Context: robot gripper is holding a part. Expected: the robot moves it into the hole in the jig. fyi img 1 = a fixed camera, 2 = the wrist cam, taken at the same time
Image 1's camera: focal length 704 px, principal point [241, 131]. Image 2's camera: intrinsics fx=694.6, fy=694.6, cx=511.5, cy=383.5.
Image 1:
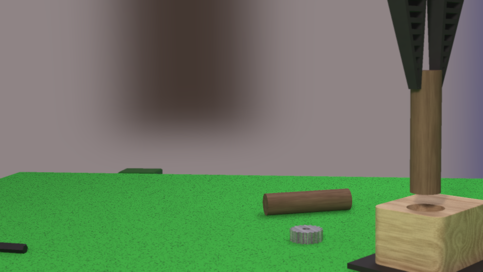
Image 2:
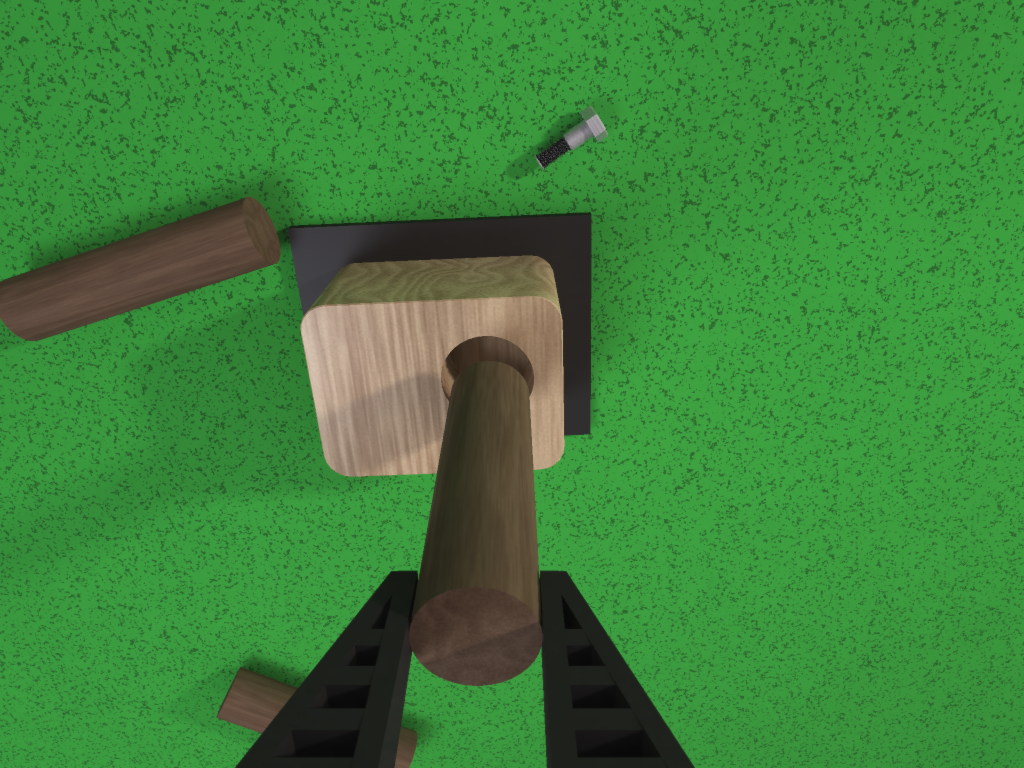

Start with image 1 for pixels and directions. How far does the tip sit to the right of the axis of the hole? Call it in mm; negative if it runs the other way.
-0.4
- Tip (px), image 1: [425, 192]
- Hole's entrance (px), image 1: [425, 207]
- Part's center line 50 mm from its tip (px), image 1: [425, 124]
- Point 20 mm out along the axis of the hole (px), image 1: [425, 180]
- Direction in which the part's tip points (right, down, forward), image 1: [0.02, 0.99, 0.11]
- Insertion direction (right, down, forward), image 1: [0.02, 0.99, 0.11]
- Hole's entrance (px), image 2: [487, 379]
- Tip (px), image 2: [490, 396]
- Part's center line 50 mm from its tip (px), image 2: [483, 501]
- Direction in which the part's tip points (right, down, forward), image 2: [0.00, -0.43, 0.90]
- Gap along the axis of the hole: 11.8 mm
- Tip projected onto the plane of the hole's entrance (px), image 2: [491, 378]
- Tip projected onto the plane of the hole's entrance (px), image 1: [425, 207]

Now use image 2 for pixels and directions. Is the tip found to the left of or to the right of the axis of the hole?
Right

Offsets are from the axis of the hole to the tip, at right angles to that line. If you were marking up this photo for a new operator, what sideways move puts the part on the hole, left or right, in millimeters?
Left, 1.1 mm
